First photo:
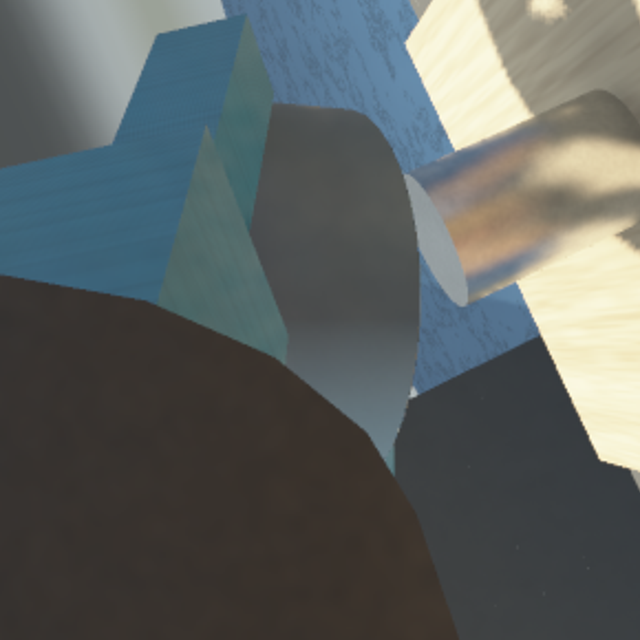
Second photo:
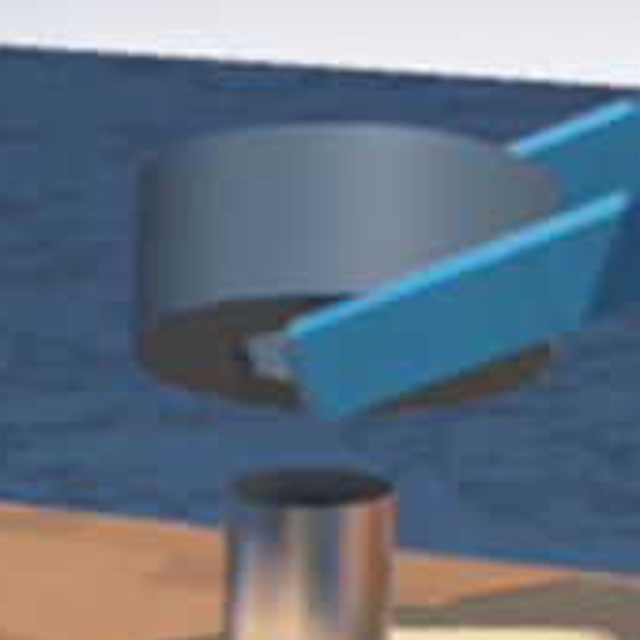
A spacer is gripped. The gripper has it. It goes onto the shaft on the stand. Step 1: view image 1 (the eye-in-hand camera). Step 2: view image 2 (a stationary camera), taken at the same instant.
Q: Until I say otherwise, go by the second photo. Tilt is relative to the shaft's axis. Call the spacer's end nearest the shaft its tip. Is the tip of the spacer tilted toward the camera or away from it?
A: toward
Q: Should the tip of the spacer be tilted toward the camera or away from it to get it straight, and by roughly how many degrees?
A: Away from the camera, 29°
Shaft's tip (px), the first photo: [432, 240]
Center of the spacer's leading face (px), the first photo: [334, 297]
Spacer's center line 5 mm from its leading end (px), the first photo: [299, 297]
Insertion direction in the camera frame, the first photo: [0.90, -0.40, 0.20]
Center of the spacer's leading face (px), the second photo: [338, 356]
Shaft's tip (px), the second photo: [308, 487]
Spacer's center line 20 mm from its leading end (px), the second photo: [343, 200]
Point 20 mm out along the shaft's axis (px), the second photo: [310, 327]
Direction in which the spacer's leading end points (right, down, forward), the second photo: [-0.08, 0.97, -0.25]
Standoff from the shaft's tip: 16.4 mm
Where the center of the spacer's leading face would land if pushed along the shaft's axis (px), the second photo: [336, 486]
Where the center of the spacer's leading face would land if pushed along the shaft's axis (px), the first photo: [441, 247]
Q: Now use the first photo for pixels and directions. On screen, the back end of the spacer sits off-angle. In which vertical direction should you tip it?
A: Down
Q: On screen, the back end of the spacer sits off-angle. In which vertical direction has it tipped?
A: Up
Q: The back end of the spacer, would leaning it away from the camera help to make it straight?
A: Yes
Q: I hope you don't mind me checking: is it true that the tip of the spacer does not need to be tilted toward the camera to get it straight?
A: No
